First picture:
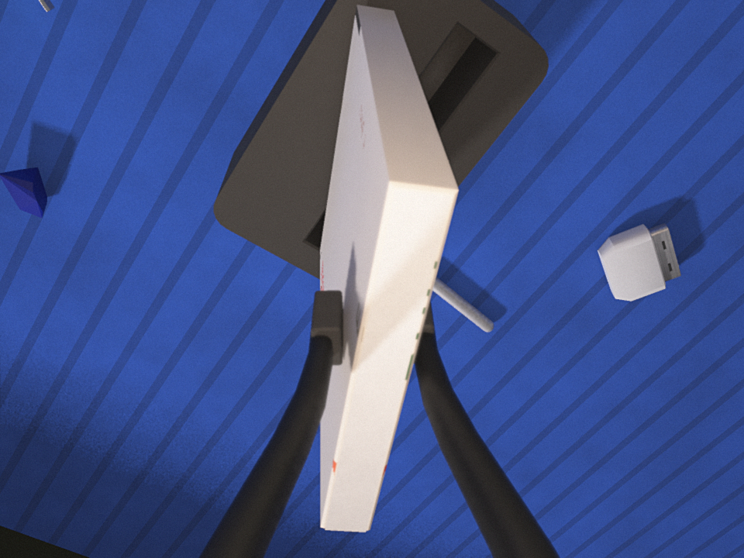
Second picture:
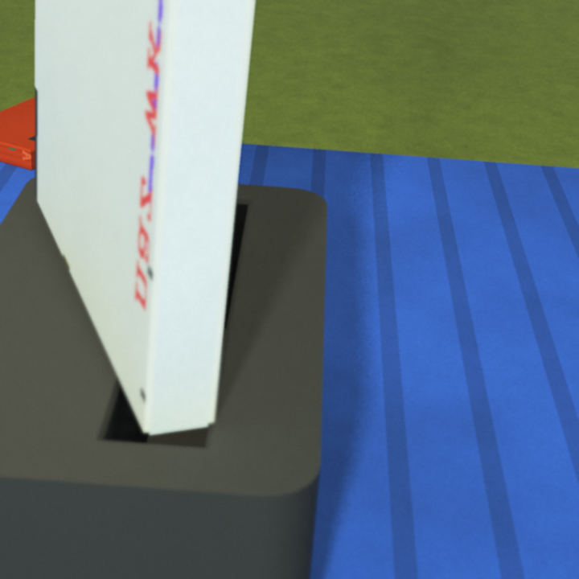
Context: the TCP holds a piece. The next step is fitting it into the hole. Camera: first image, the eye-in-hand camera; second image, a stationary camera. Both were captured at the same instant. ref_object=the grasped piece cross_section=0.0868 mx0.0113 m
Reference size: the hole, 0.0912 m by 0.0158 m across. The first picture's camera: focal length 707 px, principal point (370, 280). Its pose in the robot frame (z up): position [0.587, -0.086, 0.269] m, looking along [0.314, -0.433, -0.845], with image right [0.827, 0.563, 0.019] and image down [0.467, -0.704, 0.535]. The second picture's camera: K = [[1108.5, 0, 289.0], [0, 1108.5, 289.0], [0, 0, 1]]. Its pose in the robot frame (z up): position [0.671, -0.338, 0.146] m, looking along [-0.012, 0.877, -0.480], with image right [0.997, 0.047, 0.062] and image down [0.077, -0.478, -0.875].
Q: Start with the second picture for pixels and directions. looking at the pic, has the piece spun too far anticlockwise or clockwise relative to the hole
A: anticlockwise
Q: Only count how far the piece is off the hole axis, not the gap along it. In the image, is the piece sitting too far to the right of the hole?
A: No
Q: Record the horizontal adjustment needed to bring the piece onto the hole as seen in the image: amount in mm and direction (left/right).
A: 14.8 mm right
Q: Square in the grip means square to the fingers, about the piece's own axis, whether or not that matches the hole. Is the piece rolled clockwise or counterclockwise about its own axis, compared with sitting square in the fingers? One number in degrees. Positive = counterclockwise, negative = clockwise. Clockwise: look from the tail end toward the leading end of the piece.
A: -11
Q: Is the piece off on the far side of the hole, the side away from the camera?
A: No
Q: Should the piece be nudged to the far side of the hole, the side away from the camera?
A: Yes
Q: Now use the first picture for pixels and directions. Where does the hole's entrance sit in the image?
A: (394, 154)
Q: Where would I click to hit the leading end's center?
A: (353, 141)
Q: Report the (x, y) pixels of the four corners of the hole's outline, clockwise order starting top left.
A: (457, 24), (497, 53), (341, 261), (305, 241)
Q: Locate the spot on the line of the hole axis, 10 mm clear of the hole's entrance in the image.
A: (395, 166)
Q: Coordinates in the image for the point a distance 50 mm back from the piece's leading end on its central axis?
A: (360, 213)
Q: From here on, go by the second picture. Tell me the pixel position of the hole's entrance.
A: (189, 296)
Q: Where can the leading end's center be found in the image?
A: (110, 293)
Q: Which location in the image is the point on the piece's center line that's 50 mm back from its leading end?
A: (120, 29)
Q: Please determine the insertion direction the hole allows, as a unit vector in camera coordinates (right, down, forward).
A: [-0.06, 0.87, 0.48]
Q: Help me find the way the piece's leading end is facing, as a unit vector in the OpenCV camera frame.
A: [-0.11, 0.87, 0.48]
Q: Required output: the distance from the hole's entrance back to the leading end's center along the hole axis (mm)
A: 1.3 mm
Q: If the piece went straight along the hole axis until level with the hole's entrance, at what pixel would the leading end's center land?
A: (110, 299)
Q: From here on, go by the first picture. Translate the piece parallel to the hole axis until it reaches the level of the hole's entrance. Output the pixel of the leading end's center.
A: (353, 139)
